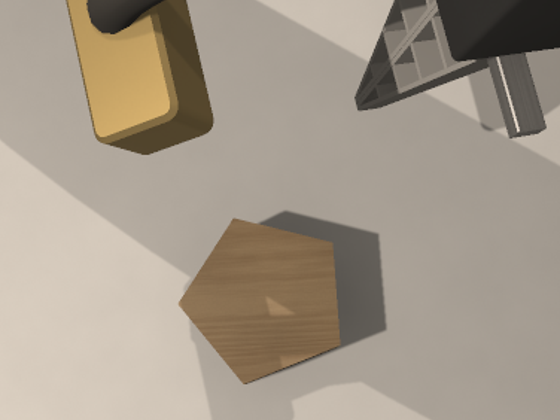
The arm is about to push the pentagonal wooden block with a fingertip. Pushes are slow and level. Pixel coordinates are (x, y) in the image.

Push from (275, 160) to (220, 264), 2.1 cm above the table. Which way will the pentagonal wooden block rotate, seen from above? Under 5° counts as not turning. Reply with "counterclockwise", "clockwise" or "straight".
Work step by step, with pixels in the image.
In the image, it goes mostly down.
The center of mass is at (266, 302).
The push's line passes left of the center of mass.
Pushing down, left of the center of mass, turns it counterclockwise.
Answer: counterclockwise
